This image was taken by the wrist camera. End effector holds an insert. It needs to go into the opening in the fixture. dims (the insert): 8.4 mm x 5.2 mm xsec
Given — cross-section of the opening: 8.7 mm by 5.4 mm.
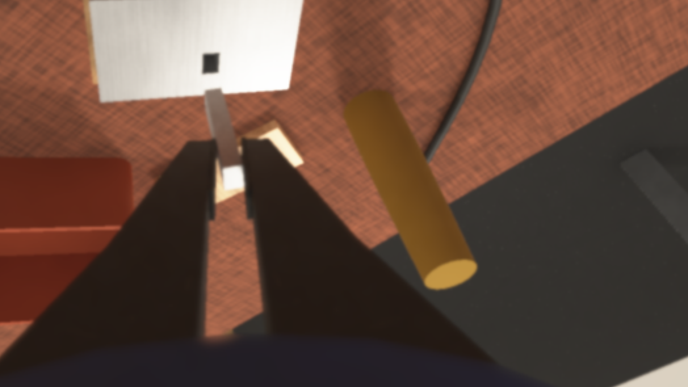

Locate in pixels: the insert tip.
(213, 99)

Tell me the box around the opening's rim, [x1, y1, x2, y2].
[202, 52, 219, 74]

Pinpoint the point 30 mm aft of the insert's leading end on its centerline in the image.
(233, 177)

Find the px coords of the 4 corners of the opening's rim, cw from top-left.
(203, 53), (219, 52), (218, 73), (202, 74)

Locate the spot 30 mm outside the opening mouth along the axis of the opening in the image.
(226, 131)

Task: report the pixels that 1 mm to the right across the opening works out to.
3.1

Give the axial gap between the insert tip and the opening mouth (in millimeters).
19.7 mm

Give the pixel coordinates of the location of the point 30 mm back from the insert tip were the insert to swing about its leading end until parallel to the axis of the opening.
(230, 179)

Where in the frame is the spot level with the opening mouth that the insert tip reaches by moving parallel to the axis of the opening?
(204, 56)

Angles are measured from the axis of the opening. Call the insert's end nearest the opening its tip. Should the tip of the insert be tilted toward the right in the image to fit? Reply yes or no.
yes

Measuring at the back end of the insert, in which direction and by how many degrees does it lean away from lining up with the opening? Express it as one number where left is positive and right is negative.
-2°

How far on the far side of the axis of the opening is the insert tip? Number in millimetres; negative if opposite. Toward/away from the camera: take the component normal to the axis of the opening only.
-3.6

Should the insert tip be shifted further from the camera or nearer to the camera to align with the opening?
Further

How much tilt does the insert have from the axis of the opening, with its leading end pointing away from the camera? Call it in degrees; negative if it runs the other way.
1

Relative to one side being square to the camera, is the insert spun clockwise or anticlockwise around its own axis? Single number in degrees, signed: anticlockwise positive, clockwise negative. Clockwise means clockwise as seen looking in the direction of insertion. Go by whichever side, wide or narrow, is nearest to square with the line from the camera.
-8

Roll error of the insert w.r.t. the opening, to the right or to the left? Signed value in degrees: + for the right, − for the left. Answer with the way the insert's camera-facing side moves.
-5
